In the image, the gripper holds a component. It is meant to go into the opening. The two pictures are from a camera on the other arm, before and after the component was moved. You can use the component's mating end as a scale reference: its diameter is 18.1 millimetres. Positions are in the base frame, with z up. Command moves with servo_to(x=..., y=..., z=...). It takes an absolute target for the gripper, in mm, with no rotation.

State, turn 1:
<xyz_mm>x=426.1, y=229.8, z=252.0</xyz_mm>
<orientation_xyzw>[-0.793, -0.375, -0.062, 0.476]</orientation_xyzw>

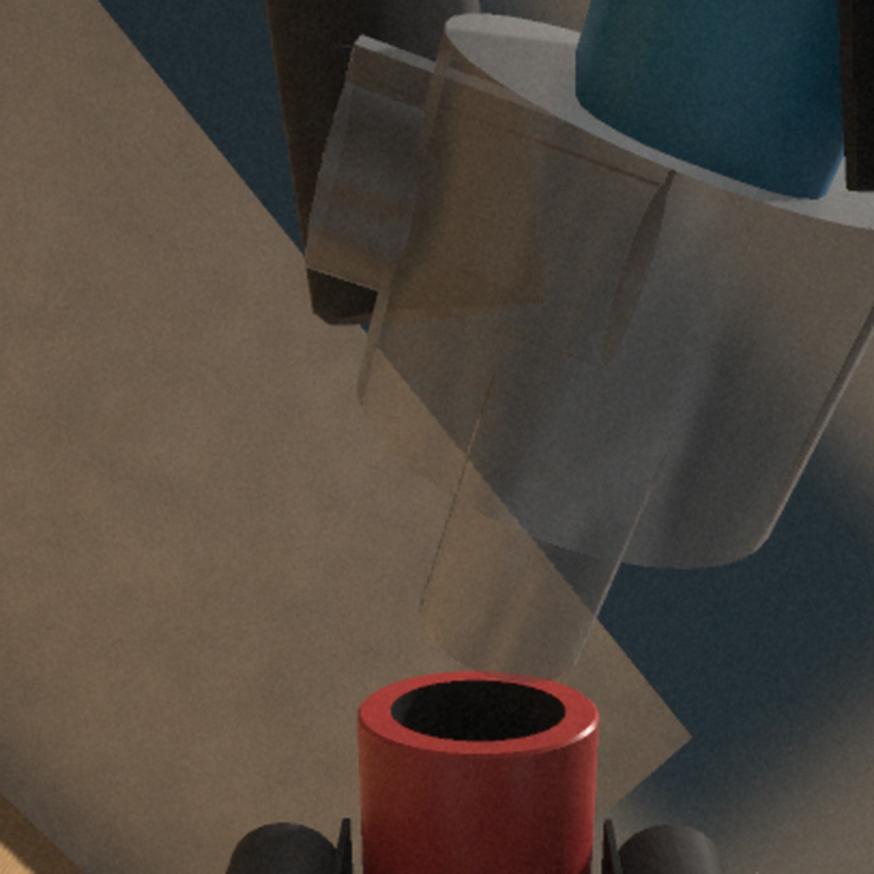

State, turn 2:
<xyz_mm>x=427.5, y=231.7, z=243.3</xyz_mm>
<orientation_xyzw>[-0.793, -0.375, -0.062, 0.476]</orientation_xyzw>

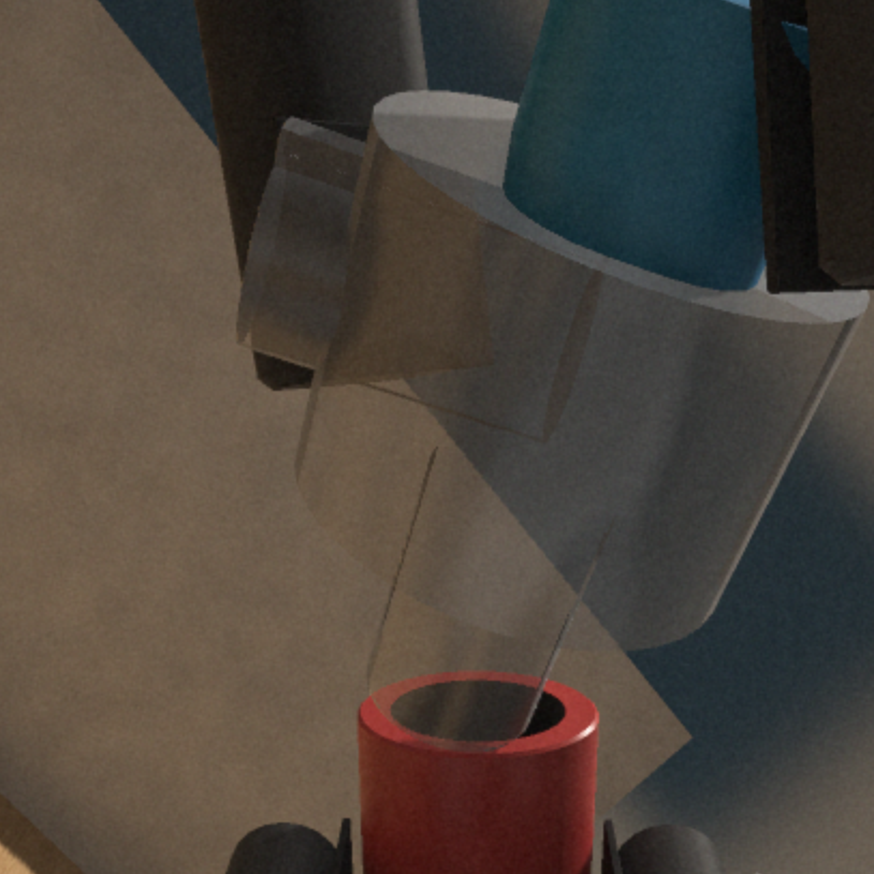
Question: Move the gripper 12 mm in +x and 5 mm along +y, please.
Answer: servo_to(x=439.5, y=236.7, z=243.3)

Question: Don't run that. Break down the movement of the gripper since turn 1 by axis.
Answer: x=1.4, y=1.9, z=-8.7

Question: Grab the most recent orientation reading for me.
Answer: [-0.793, -0.375, -0.062, 0.476]
